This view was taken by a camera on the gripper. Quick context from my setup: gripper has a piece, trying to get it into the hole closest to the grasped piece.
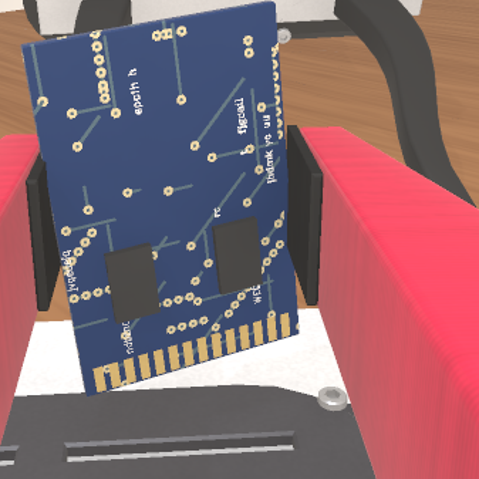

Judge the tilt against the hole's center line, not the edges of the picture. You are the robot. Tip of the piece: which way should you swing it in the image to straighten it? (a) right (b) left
b

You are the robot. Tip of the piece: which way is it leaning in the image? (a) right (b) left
a

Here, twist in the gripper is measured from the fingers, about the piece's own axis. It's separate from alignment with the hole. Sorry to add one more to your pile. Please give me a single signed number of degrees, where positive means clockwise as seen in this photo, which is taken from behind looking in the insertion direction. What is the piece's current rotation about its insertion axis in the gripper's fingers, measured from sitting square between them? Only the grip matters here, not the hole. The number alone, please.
-17.5

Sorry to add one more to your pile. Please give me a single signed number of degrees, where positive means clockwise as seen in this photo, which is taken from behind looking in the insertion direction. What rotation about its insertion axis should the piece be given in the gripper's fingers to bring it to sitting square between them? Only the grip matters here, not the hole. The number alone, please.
17.5

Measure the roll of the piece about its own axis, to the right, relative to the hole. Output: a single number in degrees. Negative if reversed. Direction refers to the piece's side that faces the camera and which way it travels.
+15.0

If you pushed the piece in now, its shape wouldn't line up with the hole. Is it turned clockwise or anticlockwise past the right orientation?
It's turned anticlockwise past it.

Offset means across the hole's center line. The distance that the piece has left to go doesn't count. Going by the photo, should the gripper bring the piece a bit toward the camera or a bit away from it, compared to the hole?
A bit toward the camera, 2 mm.

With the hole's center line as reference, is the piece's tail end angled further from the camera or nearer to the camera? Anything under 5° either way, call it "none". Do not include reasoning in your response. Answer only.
none

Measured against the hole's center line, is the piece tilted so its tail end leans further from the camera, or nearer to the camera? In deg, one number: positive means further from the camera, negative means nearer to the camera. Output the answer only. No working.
-0.6

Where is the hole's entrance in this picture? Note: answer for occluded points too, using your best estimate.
[180, 446]

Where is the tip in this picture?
[195, 362]

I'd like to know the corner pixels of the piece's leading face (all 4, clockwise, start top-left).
[84, 390], [294, 329], [299, 335], [87, 398]

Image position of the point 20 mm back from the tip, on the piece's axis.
[178, 227]

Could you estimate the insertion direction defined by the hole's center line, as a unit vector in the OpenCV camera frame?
[0.03, 0.95, 0.31]

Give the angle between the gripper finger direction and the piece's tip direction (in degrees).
89.6

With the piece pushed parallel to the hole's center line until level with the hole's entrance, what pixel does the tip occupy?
[196, 435]

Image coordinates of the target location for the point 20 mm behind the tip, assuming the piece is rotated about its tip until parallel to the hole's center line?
[191, 225]
